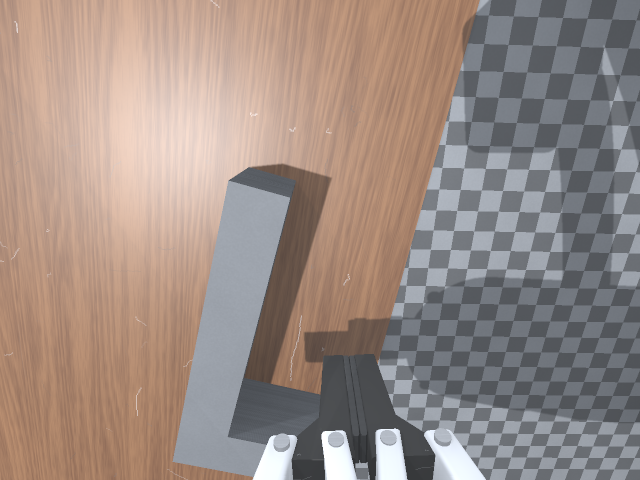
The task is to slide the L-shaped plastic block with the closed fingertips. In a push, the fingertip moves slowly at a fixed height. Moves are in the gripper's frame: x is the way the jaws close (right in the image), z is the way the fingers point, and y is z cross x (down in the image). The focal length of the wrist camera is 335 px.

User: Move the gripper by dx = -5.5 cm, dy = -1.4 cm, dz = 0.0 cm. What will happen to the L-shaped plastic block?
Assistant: It slides, and turns counterclockwise by about 20° (seen from above).

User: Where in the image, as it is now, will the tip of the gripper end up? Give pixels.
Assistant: (204, 342)

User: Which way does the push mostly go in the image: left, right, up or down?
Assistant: left

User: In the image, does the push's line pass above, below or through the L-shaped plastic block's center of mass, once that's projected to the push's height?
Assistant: Above it

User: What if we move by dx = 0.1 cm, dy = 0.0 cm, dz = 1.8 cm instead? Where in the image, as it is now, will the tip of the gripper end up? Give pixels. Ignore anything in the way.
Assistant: (346, 339)

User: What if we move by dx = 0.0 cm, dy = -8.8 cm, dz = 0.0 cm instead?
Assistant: (348, 135)

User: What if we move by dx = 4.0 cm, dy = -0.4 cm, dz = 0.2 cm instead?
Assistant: (449, 351)
